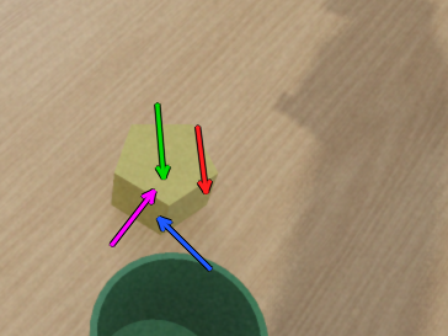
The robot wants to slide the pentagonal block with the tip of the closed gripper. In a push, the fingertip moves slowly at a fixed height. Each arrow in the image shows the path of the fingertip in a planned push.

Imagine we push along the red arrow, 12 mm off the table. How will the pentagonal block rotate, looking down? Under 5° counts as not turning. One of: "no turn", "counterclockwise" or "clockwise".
clockwise
